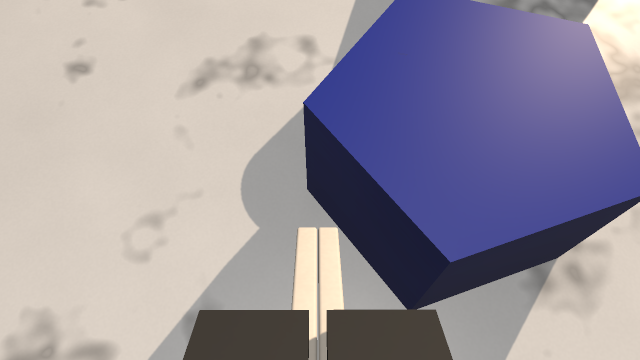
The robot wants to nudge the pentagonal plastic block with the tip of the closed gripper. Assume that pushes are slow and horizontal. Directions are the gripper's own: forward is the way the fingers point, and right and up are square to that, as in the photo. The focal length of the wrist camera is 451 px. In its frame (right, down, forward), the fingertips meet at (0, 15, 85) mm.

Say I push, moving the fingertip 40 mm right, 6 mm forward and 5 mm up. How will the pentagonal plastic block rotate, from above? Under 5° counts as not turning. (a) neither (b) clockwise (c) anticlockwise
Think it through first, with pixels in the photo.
The push goes from (317, 257) to (519, 219).
In the photo, it goes mostly right.
The center of mass is at (453, 150). Projected to the push's height, it's at (466, 124).
The push's line passes below the center of mass.
Pushing right, below the center of mass, turns it counterclockwise.
Answer: c
